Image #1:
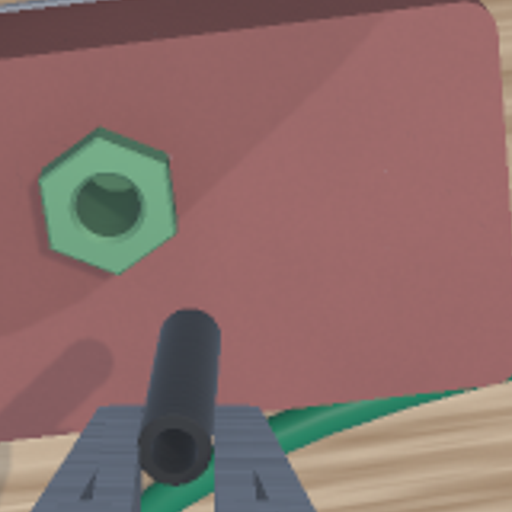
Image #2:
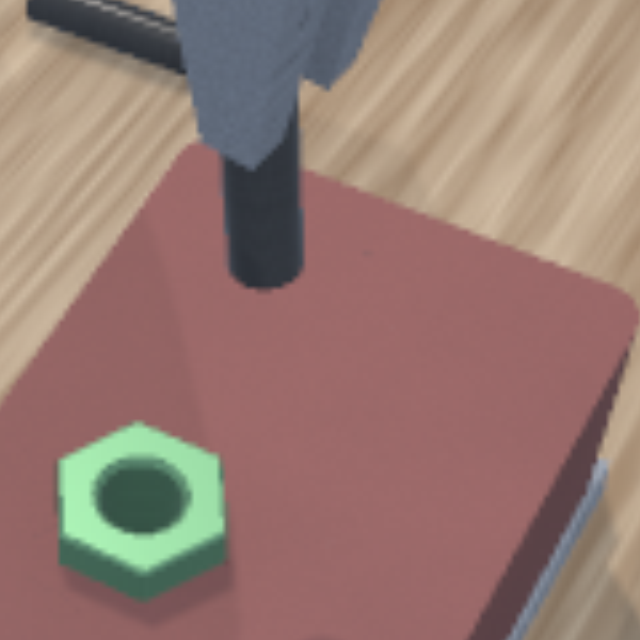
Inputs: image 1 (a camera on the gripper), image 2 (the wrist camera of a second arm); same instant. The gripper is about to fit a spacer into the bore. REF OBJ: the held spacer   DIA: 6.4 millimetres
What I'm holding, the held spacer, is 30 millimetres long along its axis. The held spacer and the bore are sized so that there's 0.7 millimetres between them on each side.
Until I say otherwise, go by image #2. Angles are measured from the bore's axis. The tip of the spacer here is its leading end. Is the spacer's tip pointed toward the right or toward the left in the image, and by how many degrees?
Toward the right, 6°

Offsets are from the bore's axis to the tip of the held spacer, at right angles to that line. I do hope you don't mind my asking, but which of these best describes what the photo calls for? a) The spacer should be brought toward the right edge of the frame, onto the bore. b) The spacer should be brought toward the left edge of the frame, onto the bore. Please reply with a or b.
b

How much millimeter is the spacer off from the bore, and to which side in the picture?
9.1 mm to the right

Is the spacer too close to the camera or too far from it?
Too far

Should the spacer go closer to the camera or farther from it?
Closer

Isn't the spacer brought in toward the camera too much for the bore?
No
